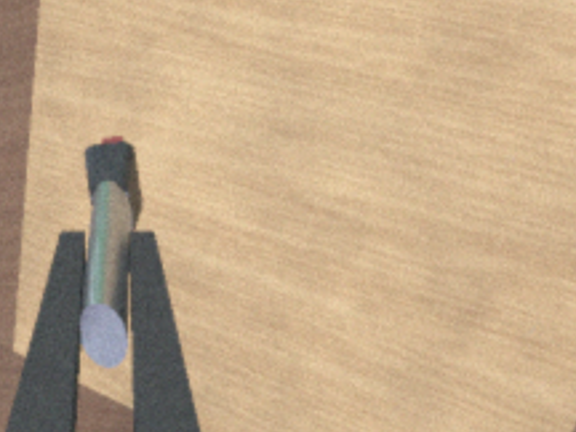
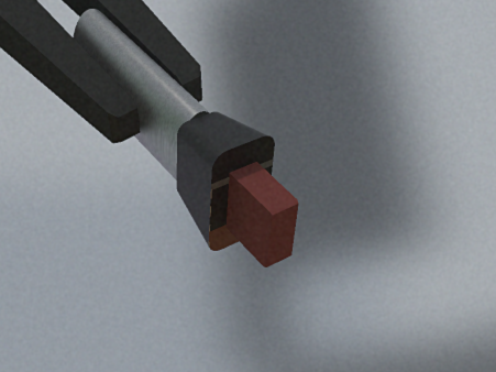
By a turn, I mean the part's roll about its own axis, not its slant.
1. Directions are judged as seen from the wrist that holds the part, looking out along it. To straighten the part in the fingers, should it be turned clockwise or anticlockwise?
Clockwise
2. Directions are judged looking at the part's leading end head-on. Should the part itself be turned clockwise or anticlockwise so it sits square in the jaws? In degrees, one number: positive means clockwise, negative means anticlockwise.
-8
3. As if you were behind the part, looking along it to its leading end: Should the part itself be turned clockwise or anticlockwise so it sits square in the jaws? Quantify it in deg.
8° clockwise
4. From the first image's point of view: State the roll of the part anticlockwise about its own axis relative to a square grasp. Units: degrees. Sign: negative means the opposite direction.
+8
